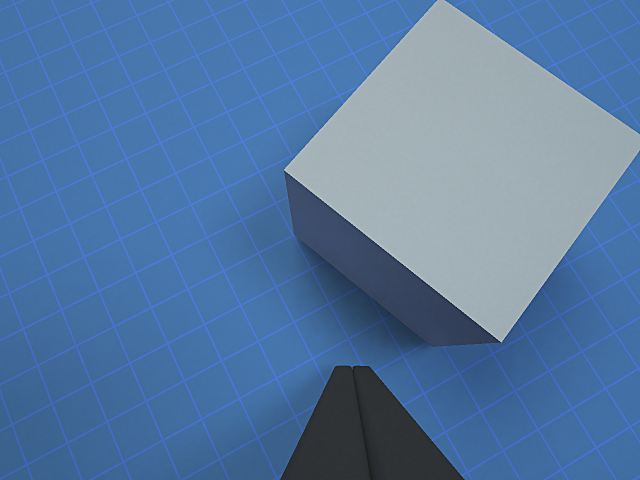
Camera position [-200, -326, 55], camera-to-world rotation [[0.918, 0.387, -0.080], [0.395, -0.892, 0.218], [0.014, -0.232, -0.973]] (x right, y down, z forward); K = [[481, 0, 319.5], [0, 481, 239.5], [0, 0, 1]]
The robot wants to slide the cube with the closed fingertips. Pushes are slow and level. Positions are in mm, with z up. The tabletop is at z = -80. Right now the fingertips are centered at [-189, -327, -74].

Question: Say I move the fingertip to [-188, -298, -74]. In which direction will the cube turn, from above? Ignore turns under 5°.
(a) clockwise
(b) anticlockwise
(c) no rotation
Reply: c

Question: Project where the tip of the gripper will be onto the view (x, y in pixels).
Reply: [395, 273]

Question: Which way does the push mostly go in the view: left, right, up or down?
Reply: up

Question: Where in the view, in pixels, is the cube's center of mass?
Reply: [435, 196]

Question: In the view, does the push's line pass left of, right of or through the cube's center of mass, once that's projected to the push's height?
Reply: Through it
